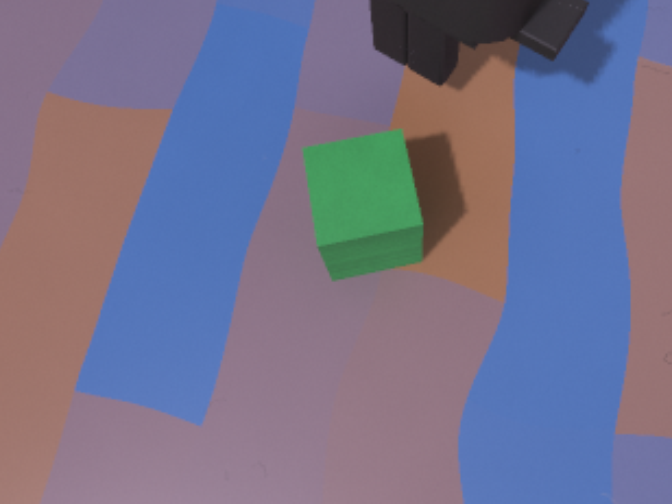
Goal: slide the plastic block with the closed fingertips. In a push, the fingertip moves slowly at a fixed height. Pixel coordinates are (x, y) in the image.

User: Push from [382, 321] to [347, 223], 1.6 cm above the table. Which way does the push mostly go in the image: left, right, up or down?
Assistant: up

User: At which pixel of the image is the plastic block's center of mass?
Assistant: [365, 208]

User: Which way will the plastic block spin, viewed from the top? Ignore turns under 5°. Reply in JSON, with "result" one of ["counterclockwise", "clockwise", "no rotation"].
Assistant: {"result": "clockwise"}
